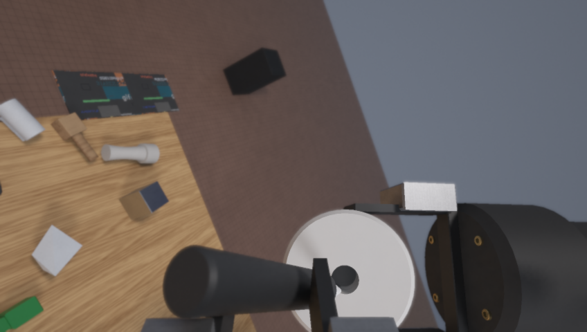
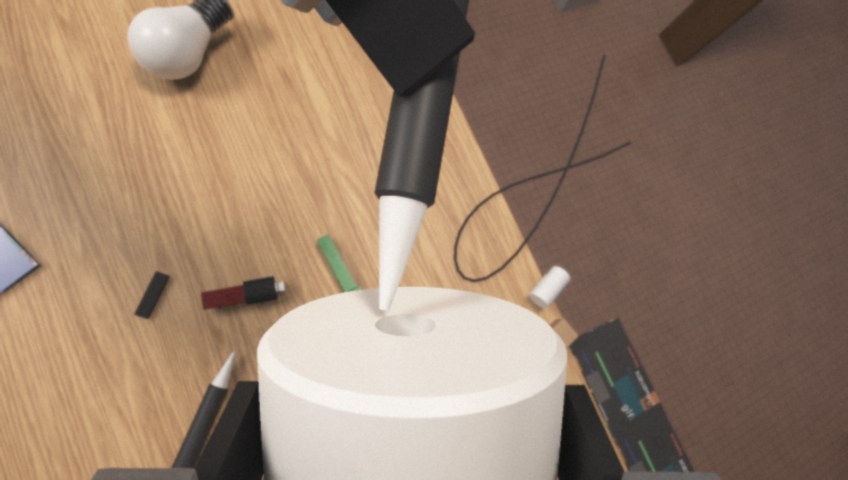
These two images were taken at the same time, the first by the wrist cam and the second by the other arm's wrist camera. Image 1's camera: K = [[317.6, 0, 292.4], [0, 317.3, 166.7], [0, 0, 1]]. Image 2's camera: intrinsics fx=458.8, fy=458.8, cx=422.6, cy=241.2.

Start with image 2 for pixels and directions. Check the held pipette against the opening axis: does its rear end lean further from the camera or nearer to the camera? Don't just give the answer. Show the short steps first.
If it were straight, the held pipette would be seen about 71° from end-on
It's seen about 88° from end-on
Its rear end leans 88 - 71 = 17° further from the camera, so its leading end points nearer to the camera
Final answer: further
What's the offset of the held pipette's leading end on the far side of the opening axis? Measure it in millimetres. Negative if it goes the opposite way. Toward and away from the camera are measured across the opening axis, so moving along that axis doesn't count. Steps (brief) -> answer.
Leading end at (384, 309), opening at (405, 324)
Gap along the axis ≈ 2.2 mm
Pushed straight in, it lands at (384, 319)
Its miss has a component of 5.1 px further from the camera
Scale that way ≈ 1.67 px/mm
Offset = 5.1 / 1.67 = 3.1 mm
Final answer: 3.1
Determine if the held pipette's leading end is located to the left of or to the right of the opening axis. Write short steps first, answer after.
Leading end at (384, 309), opening at (405, 324)
Gap along the axis ≈ 2.2 mm
Pushed straight in, it lands at (384, 319)
Its miss has a component of 21.4 px to the left
Scale that way ≈ 4.66 px/mm
Offset = 21.4 / 4.66 = 4.6 mm
Final answer: left
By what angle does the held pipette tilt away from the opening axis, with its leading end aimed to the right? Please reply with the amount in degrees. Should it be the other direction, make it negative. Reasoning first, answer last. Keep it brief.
Leading end at (384, 309)
30 mm back along its center line: (408, 176)
If it were straight, that would be at (384, 169)
The difference has a component of 23.4 px to the right
At about 4.66 px/mm, that's 23.4 / 4.66 = 5.0 mm
Its rear end leans asin(5.0 / 30) = 10° that way, so its leading end points to the left
Final answer: -10
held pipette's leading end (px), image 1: (339, 290)
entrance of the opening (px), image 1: (345, 279)
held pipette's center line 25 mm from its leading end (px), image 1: (319, 289)
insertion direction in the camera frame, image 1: [0.13, 0.21, 0.97]
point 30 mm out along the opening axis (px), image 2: (407, 181)
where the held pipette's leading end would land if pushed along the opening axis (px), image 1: (339, 289)
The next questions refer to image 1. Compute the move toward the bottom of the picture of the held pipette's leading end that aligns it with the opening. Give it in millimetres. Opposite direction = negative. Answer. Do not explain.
-4.7
